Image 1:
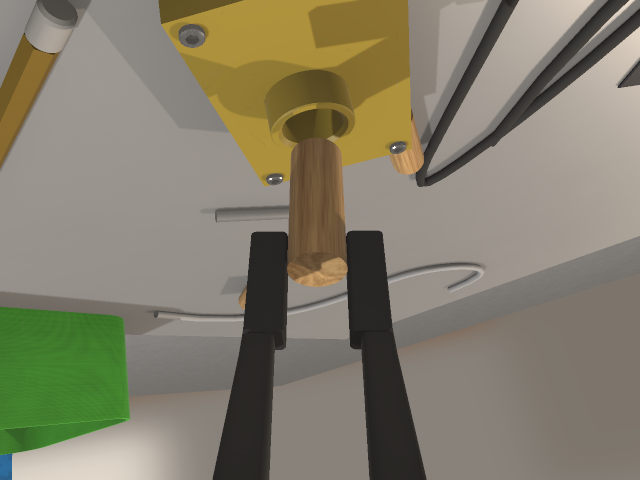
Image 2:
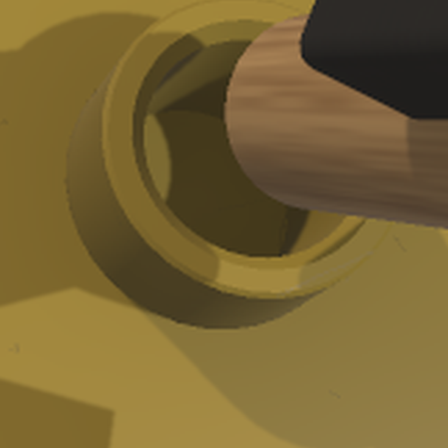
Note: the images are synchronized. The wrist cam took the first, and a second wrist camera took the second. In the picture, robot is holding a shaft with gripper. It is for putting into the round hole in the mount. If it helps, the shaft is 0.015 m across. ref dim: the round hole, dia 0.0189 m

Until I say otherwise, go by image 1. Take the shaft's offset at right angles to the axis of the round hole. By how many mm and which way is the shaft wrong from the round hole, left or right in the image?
1.0 mm left
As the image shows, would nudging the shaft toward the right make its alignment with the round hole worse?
No
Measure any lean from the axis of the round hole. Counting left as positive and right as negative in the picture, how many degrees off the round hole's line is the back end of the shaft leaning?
8°
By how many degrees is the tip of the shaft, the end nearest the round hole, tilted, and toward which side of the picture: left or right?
8° to the right
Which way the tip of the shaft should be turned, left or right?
It should be turned to the left.
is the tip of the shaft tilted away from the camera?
yes
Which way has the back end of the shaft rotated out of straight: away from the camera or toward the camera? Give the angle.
Toward the camera, 18°
